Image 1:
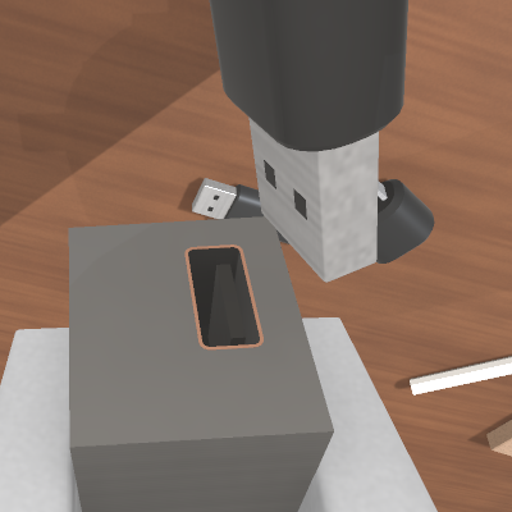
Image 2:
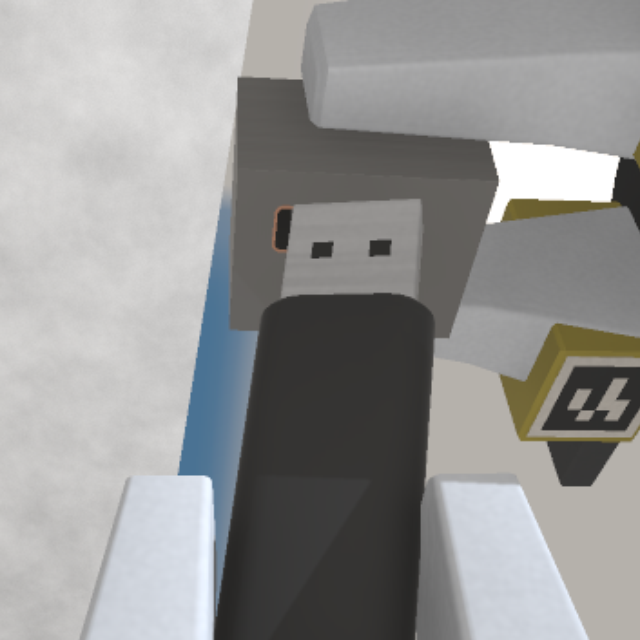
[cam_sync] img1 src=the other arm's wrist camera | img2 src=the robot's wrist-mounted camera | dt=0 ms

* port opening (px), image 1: [222, 294]
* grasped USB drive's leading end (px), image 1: [314, 236]
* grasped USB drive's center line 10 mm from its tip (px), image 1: [307, 126]
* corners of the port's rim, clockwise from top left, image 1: [187, 249], [238, 246], [261, 344], [203, 347]
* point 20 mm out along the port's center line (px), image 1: [249, 92]
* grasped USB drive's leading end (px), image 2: [358, 216]
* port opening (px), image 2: [335, 231]
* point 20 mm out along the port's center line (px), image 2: [348, 366]
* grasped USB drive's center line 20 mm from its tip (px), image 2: [339, 398]
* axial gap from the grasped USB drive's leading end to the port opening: 7.2 mm
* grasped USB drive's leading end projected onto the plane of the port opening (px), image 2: [353, 171]
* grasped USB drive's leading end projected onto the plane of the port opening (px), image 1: [298, 295]

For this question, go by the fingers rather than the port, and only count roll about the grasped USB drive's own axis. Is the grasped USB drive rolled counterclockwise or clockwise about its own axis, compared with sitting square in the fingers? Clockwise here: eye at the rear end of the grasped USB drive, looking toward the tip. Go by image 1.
counterclockwise

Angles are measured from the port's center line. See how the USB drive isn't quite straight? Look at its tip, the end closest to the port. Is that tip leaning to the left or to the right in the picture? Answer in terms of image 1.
Right

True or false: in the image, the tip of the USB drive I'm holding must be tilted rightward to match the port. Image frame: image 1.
False

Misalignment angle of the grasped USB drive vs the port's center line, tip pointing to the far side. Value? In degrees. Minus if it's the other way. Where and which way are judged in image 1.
-3

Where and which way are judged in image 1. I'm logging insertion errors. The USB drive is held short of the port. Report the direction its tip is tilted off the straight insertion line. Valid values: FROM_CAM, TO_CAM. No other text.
TO_CAM

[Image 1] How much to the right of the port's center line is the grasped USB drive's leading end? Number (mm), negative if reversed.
7.0

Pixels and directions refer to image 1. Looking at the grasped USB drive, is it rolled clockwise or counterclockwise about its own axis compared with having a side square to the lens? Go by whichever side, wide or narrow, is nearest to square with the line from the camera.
counterclockwise

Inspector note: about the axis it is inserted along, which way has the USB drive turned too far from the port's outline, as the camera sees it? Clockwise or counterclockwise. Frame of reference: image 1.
counterclockwise

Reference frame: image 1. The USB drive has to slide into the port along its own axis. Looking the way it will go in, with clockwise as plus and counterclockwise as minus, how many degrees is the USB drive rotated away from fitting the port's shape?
-14°

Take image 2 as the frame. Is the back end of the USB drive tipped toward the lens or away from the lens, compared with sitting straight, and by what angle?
Away from the lens, 11°
